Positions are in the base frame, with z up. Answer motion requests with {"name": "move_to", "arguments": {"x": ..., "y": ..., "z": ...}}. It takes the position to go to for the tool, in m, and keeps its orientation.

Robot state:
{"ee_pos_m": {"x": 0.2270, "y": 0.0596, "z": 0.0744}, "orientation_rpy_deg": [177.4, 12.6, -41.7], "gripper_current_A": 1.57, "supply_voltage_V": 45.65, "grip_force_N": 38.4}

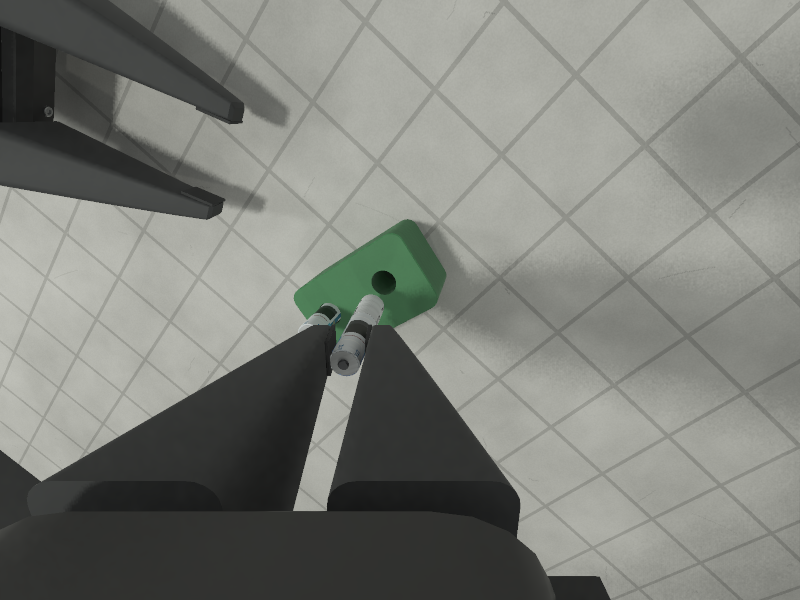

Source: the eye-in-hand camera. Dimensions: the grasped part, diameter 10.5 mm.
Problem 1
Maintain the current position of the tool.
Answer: {"name": "move_to", "arguments": {"x": 0.2270, "y": 0.0596, "z": 0.0744}}
